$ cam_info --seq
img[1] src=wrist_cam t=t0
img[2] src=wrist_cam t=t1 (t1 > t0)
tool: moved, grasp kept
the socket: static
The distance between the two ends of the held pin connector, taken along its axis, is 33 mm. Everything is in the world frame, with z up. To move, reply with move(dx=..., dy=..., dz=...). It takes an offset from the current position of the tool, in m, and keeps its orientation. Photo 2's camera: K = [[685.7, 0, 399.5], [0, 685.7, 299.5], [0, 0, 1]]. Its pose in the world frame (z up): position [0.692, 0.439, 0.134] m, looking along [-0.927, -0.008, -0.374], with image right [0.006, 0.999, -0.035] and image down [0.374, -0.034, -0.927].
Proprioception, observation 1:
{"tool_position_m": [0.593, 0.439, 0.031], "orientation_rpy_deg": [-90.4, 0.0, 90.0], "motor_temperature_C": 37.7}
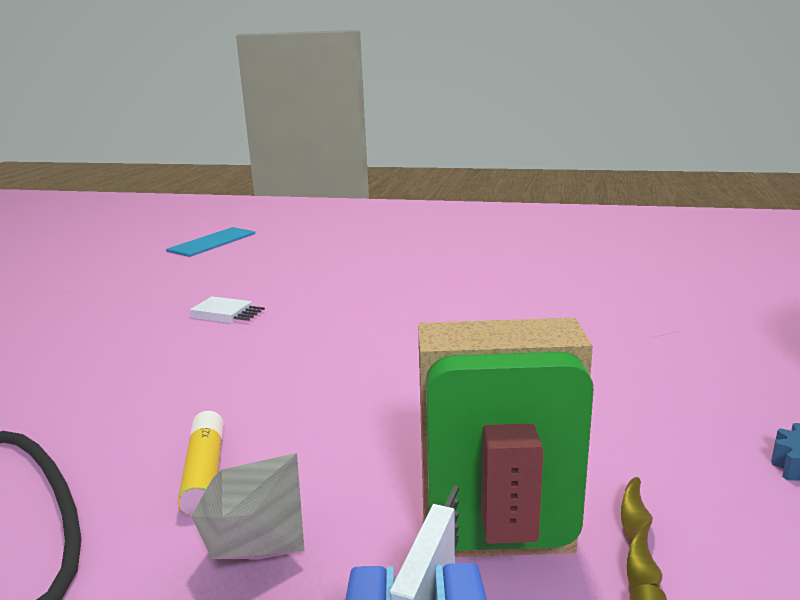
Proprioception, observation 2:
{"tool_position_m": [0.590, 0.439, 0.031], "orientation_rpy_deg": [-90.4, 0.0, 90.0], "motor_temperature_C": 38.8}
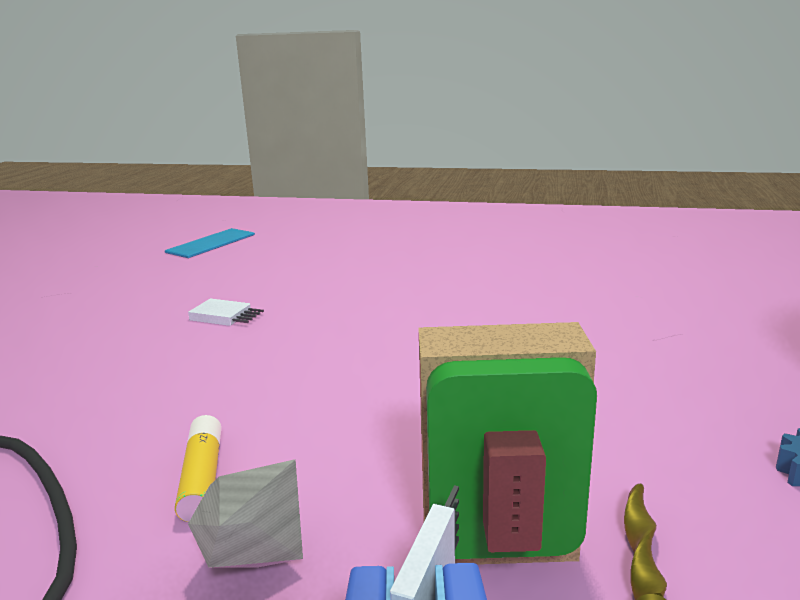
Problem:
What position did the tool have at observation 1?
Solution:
[0.593, 0.439, 0.031]
